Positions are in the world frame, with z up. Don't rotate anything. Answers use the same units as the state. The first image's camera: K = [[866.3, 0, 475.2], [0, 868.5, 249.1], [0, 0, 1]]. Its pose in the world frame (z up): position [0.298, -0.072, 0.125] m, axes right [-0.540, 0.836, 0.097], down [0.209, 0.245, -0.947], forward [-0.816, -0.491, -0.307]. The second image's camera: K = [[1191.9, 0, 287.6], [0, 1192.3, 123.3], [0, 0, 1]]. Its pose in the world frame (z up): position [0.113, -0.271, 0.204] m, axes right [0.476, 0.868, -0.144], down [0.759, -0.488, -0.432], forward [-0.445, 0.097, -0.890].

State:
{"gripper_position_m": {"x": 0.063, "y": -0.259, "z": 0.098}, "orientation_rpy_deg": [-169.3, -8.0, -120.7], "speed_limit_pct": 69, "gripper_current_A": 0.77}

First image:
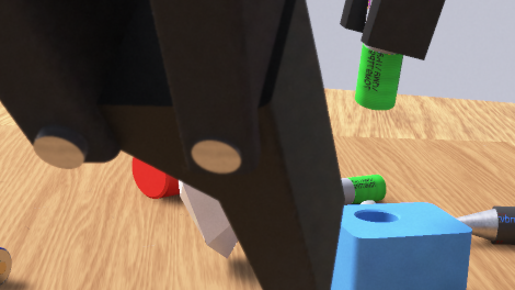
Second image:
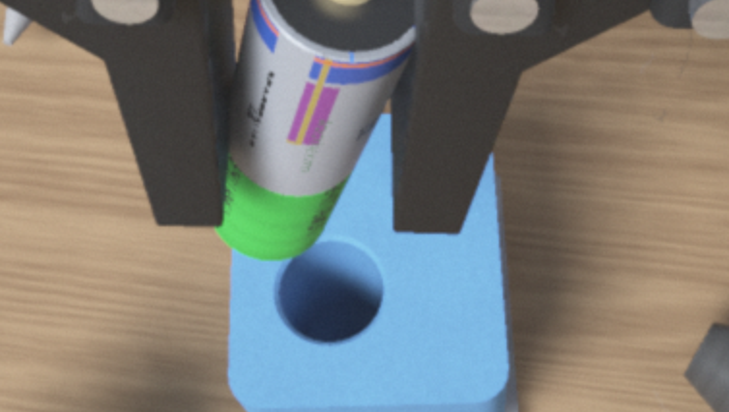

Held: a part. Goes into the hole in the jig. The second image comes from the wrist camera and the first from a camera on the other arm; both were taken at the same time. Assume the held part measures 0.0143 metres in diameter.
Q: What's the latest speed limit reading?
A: 69%
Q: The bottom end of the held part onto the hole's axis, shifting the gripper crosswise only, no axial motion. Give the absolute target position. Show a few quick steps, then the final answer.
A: Now at {"x": 0.063, "y": -0.259, "z": 0.098}
Move by {"x": -0.001, "y": 0.004, "z": 0.000}
x: 0.063 - 0.001 = 0.062
y: -0.259 + 0.004 = -0.255
z: 0.098 + 0.000 = 0.098
Answer: {"x": 0.062, "y": -0.255, "z": 0.098}
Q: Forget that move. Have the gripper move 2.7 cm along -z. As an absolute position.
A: {"x": 0.063, "y": -0.259, "z": 0.071}
